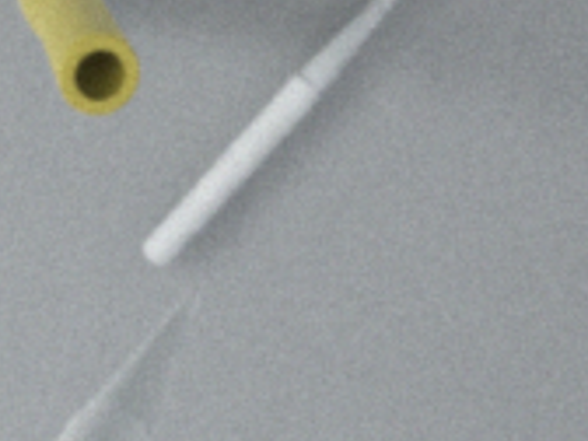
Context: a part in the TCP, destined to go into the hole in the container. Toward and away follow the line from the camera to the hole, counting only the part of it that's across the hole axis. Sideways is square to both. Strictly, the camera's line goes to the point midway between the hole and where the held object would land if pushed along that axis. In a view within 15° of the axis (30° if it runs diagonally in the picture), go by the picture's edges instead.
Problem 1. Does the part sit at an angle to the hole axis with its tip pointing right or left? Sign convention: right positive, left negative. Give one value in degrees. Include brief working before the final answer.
Tip at (194, 293)
30 mm back along its center line: (126, 412)
If it were straight, that would be at (259, 429)
The difference has a component of 112.2 px left
At about 12.27 px/mm, that's 112.2 / 12.27 = 9.1 mm
Its back end leans asin(9.1 / 30) = 18° that way, so its tip points right
Answer: 18

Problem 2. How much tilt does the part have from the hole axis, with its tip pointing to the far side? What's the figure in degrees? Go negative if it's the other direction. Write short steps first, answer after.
Tip at (194, 293)
30 mm back along its center line: (126, 412)
If it were straight, that would be at (259, 429)
The difference has a component of 60.2 px to the near side
At about 10.53 px/mm, that's 60.2 / 10.53 = 5.7 mm
Its back end leans asin(5.7 / 30) = 11° that way, so its tip points to the far side
Answer: 11

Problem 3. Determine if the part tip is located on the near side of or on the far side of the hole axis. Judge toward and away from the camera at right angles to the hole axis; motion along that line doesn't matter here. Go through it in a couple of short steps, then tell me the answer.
Tip at (194, 293), hole at (99, 75)
Gap along the axis ≈ 61.5 mm
Pushed straight in, it lands at (118, 134)
Its miss has a component of 60.7 px to the far side
Scale that way ≈ 6.82 px/mm
Offset = 60.7 / 6.82 = 8.9 mm
Answer: Far side
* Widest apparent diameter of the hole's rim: 54 px
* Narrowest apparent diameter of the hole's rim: 50 px
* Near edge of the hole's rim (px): (88, 52)
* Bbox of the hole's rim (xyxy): [73, 49, 125, 101]
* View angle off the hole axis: 14°
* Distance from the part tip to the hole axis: 9.0 mm
